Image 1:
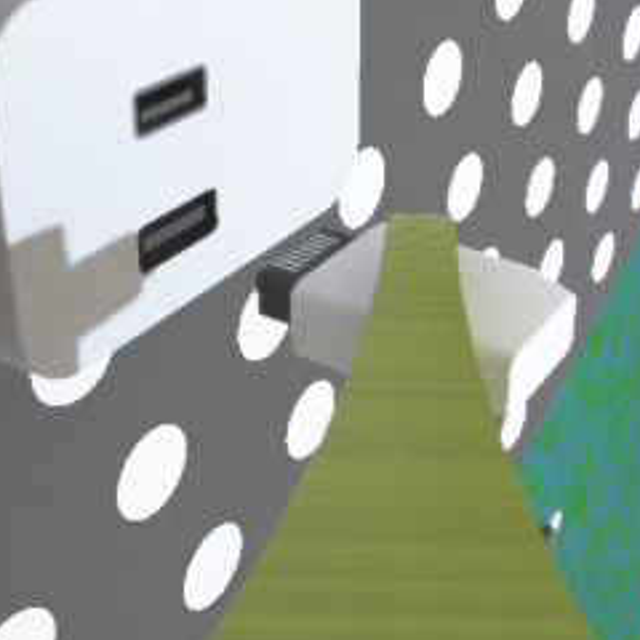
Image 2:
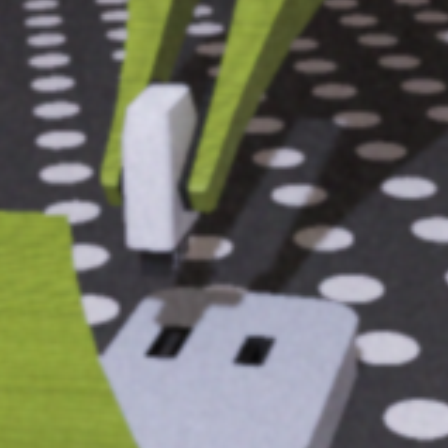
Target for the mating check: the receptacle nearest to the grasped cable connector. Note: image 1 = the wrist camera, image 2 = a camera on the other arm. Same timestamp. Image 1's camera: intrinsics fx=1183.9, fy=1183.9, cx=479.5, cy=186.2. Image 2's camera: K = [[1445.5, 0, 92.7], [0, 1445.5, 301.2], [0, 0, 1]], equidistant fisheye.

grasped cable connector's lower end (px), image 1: [291, 269]
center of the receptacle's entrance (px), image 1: [179, 229]
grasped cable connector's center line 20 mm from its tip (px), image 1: [426, 314]
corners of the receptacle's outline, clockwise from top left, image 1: [136, 229], [216, 184], [218, 230], [140, 278]
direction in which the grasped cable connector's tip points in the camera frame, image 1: [-0.88, -0.25, 0.40]
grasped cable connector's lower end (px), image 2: [164, 262]
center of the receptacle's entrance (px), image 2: [169, 341]
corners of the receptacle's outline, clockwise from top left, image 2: [164, 324], [195, 327], [175, 360], [142, 356]
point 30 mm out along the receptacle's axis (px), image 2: [164, 211]
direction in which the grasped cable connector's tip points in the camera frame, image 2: [0.05, 0.91, 0.42]
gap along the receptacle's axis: 18.5 mm
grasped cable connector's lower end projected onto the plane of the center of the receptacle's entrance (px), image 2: [168, 341]
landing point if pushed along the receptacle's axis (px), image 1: [179, 231]
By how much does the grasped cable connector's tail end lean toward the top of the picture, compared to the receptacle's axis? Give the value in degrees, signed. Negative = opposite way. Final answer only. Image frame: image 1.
0.1
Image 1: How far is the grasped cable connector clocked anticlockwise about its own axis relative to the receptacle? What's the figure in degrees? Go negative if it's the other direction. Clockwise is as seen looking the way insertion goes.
0.0
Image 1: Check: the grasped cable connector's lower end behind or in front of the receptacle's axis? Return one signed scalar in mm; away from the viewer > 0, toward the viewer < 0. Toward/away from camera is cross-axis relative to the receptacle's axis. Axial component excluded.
0.2
